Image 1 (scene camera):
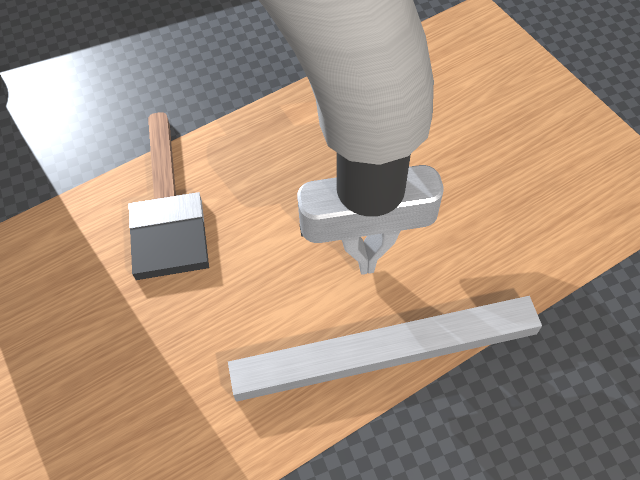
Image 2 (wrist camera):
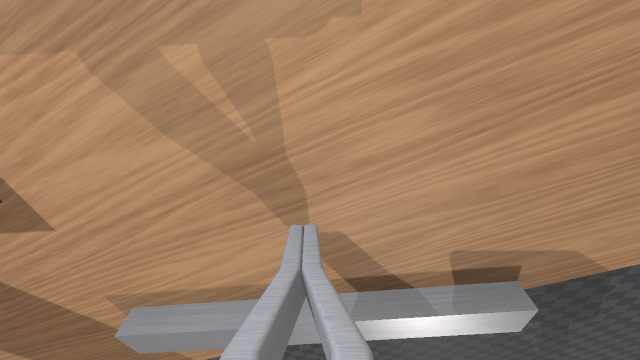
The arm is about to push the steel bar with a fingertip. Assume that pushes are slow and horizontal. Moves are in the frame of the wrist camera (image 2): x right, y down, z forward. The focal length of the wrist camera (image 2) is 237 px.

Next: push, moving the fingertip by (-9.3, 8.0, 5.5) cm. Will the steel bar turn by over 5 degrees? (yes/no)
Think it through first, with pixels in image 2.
The push goes from (305, 241) to (173, 337).
In image 2, it goes mostly left.
The center of mass is at (318, 319).
The push's line passes above the center of mass.
Pushing left, above the center of mass, turns it counterclockwise.
Answer: yes
